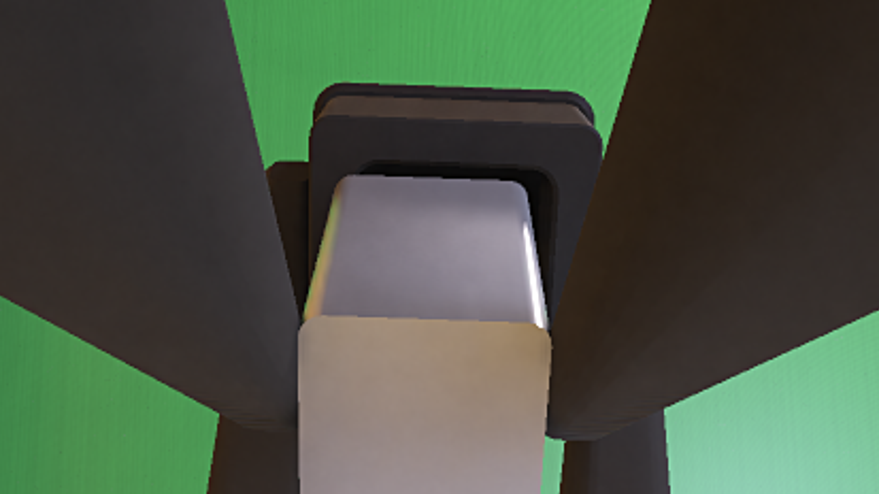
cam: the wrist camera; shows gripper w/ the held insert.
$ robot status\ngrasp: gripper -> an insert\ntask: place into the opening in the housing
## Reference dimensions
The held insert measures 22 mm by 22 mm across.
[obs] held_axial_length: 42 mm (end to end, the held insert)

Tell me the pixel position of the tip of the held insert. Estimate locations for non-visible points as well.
(428, 269)
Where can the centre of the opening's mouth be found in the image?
(451, 265)
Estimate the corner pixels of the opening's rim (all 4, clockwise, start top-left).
(355, 163), (555, 170), (543, 362), (352, 355)
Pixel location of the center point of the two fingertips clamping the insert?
(423, 397)
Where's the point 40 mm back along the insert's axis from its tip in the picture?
(422, 424)
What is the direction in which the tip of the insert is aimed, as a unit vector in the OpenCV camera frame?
[0.00, -0.45, 0.89]
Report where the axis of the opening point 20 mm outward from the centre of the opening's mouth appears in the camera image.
(453, 308)
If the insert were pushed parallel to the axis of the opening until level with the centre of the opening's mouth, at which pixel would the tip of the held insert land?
(428, 264)
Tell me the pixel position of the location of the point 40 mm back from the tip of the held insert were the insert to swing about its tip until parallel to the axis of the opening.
(425, 371)
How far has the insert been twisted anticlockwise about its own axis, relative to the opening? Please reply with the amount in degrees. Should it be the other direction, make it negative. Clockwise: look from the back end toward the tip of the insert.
0
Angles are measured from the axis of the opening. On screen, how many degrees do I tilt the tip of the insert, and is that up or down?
7°, down
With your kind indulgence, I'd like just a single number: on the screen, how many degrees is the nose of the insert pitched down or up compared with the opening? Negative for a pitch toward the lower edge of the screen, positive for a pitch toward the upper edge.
+7°
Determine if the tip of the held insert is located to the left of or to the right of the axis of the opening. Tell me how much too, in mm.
left, 2.7 mm
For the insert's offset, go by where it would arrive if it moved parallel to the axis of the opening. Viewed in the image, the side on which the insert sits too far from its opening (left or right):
Left
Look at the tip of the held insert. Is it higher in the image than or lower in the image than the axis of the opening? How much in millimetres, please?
higher, 0.1 mm
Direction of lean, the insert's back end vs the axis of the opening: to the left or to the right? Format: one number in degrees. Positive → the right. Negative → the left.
0
